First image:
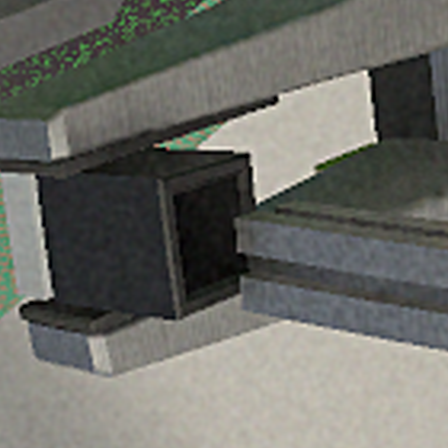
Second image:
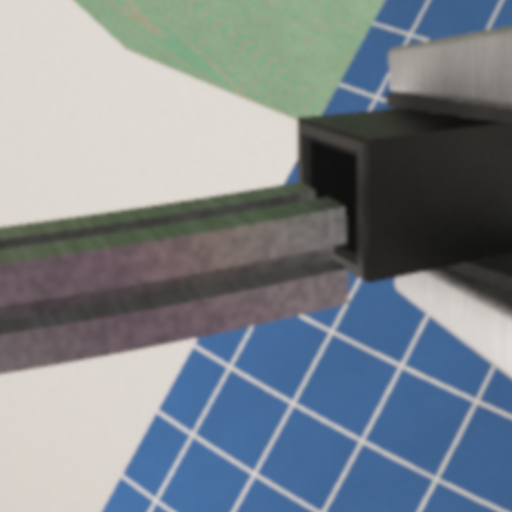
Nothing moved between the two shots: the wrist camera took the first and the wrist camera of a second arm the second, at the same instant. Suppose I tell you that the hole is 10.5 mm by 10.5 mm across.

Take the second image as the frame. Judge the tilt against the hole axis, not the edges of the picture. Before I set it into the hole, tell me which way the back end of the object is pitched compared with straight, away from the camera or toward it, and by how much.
Away from the camera by 2°

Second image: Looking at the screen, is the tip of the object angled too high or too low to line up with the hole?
Too high

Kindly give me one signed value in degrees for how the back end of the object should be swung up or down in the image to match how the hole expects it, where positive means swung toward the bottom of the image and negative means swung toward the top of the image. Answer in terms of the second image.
-2°

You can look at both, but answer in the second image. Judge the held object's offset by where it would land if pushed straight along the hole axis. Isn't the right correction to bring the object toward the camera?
No

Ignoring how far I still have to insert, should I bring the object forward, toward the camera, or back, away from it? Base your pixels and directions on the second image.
I should bring it back.

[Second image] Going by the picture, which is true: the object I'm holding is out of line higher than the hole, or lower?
lower

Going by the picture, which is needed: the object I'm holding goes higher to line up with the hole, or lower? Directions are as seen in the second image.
higher
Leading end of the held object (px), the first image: [269, 254]
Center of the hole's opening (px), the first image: [216, 234]
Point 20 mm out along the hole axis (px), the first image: [361, 247]
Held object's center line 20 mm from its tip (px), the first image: [414, 279]
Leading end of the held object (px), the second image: [323, 240]
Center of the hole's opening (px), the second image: [328, 197]
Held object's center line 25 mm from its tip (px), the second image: [77, 286]
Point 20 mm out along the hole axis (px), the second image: [146, 220]
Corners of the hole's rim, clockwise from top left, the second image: [304, 140], [353, 157], [353, 257], [306, 232]
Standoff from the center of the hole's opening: 3.2 mm
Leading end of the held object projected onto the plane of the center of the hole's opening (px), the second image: [351, 236]
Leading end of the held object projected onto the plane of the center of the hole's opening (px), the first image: [247, 252]

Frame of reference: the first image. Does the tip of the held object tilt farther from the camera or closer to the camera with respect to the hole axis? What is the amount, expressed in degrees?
Farther, 1°

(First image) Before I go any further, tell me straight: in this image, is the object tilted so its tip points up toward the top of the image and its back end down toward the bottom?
Yes
